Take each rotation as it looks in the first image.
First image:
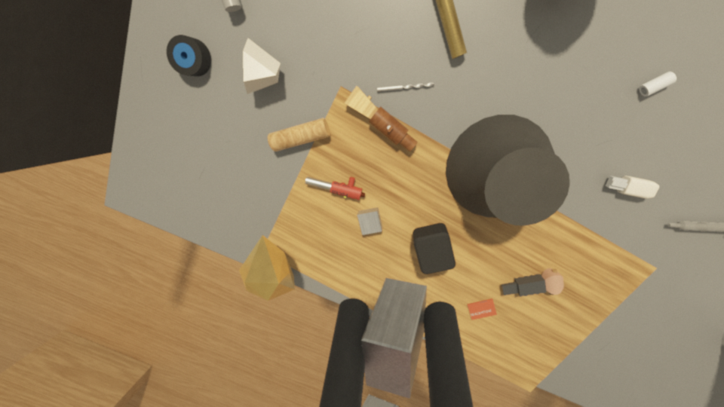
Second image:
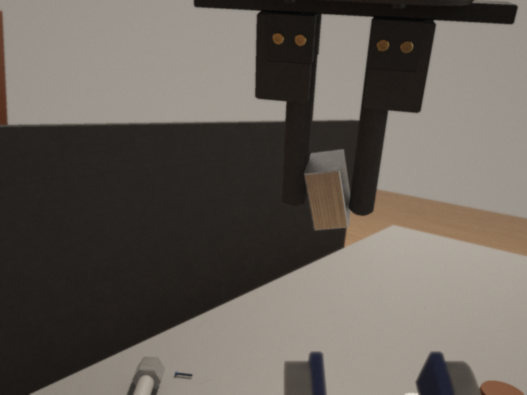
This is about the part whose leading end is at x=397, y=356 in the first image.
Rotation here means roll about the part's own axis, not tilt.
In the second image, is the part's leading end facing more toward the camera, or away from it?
toward
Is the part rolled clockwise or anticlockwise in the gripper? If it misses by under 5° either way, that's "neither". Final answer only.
clockwise
